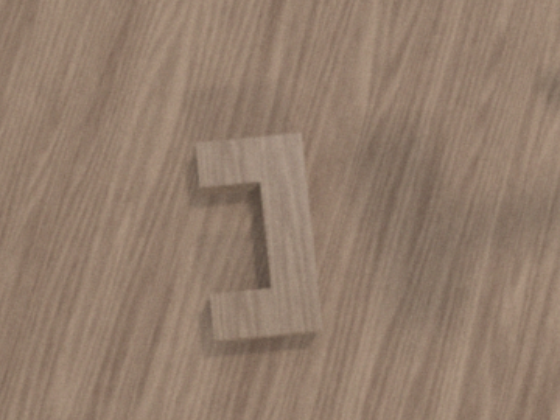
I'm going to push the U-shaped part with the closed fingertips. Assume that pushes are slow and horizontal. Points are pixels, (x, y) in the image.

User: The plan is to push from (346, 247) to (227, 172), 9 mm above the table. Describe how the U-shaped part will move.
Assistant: It slides, and turns counterclockwise by about 30° (seen from above).
